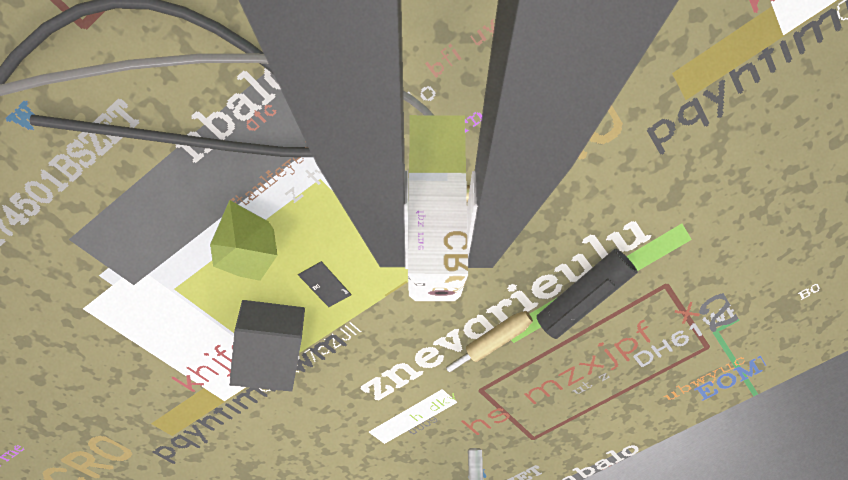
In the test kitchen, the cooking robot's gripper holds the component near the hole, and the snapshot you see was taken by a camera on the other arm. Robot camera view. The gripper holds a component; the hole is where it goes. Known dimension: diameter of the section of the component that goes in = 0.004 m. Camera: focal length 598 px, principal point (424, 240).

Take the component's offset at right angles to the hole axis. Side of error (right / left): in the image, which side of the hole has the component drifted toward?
Right

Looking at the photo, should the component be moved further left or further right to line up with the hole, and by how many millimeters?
Further left, 9.0 mm
